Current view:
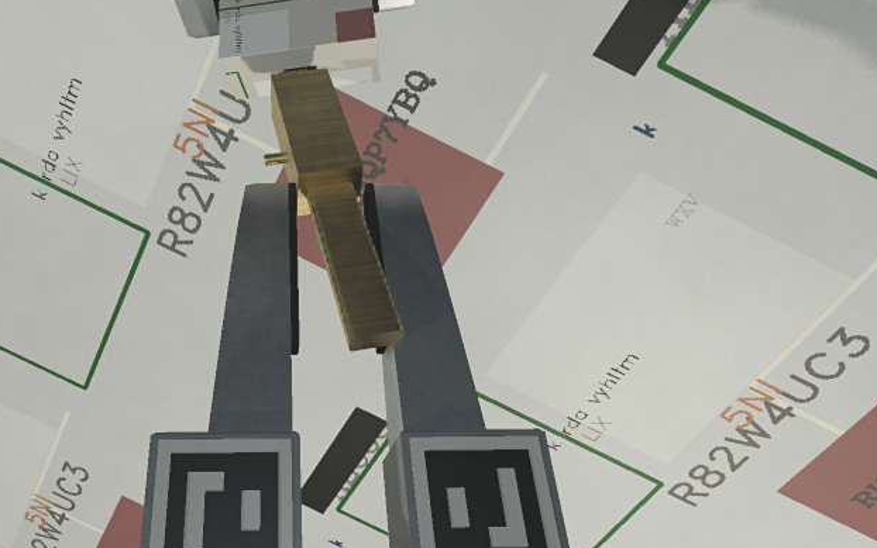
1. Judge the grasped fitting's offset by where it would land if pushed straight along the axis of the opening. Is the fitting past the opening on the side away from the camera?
No
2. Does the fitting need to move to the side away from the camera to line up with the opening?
Yes
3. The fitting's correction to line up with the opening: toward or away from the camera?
Away
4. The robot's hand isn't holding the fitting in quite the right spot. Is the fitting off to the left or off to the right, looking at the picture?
It's off to the left.
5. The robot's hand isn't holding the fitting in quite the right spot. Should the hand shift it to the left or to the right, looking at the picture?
It should shift it to the right.
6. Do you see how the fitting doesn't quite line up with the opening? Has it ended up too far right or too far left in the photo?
It's ended up too far left.
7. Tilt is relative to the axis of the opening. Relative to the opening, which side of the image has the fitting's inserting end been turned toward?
Left
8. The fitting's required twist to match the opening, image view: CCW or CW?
CCW
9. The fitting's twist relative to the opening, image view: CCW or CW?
CW
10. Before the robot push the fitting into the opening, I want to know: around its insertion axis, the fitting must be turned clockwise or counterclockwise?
Counterclockwise
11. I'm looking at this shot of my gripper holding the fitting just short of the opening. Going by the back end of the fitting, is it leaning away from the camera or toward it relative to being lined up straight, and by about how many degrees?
Toward the camera, 16°
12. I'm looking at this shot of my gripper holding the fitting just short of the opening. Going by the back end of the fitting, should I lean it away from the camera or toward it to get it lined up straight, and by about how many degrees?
Away from the camera, 16°
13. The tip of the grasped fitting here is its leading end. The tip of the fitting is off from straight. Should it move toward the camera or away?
toward
